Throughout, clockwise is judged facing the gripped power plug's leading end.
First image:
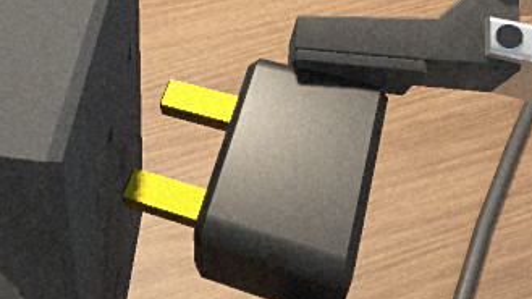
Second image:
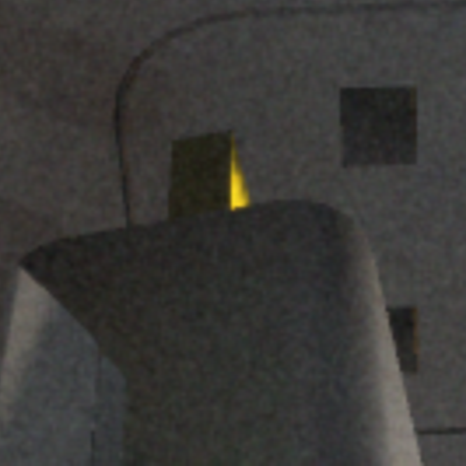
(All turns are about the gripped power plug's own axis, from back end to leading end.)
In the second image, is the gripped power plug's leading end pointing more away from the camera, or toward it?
Away
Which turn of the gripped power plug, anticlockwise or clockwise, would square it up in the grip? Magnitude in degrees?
Clockwise, 21°
